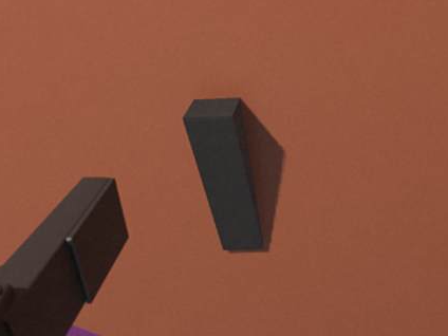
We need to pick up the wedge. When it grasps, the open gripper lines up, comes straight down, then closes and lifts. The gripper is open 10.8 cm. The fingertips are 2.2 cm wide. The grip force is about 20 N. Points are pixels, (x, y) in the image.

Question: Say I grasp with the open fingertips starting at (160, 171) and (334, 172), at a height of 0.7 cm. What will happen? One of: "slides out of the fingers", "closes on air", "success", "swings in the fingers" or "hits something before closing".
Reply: success
